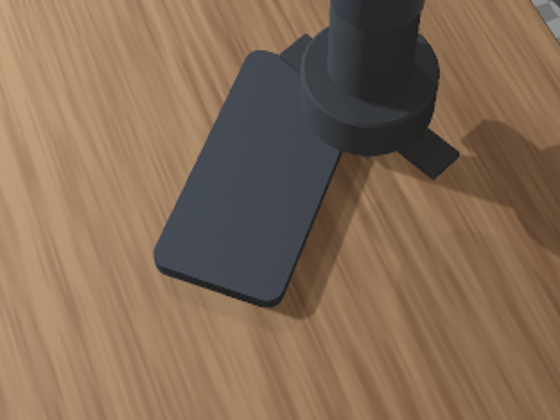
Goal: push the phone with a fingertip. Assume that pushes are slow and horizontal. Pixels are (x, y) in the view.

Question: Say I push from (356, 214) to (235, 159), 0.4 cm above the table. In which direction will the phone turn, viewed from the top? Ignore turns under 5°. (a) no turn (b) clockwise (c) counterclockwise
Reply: a
